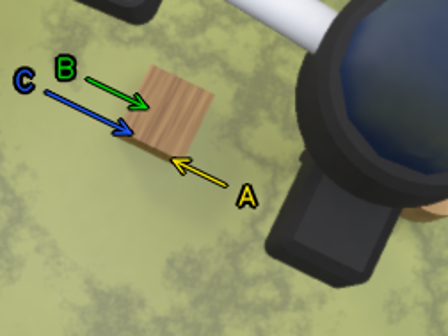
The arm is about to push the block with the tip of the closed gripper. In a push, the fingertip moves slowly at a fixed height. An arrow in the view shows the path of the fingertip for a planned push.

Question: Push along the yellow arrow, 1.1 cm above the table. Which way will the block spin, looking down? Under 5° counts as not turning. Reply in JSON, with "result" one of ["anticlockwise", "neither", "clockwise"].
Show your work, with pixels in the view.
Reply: The push goes from [225, 185] to [173, 160].
In the view, it goes mostly left.
The center of mass is at [164, 115].
The push's line passes below the center of mass.
Pushing left, below the center of mass, turns it clockwise.
Answer: {"result": "clockwise"}
